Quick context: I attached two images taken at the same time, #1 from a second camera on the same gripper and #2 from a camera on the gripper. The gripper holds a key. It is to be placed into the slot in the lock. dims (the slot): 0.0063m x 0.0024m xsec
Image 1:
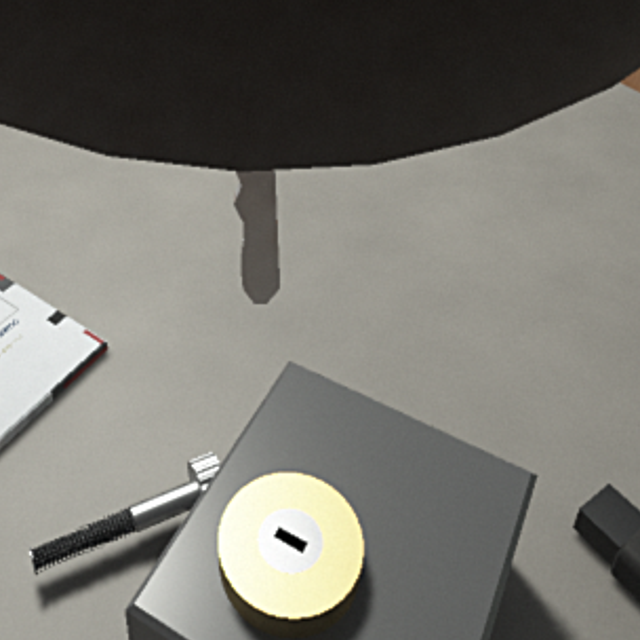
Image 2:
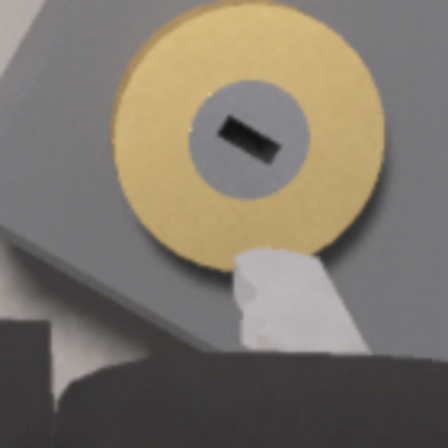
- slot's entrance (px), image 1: (290, 539)
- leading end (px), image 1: (260, 298)
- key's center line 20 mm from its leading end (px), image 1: (254, 191)
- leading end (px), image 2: (267, 264)
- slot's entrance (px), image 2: (249, 140)
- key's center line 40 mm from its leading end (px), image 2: (334, 430)
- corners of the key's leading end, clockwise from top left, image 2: (254, 248), (281, 249), (280, 280), (253, 279)
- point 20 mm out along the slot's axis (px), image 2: (277, 175)
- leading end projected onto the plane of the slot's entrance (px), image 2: (185, 128)
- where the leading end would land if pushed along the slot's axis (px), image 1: (256, 533)
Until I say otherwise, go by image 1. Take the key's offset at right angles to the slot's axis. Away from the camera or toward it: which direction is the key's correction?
Toward the camera.
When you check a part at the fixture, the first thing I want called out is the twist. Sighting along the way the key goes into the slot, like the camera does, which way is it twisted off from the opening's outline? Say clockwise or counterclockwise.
counterclockwise
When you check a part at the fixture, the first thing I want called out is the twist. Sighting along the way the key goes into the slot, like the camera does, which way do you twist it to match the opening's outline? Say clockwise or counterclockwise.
clockwise
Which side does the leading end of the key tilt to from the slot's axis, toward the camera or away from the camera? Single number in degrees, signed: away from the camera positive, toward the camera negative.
-1
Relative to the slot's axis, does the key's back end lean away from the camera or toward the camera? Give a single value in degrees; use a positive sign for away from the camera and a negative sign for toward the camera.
1
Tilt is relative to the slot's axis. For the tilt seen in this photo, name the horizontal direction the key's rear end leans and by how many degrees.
Left, 3°
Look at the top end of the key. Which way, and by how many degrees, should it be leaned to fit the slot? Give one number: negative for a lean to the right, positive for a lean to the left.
-3°
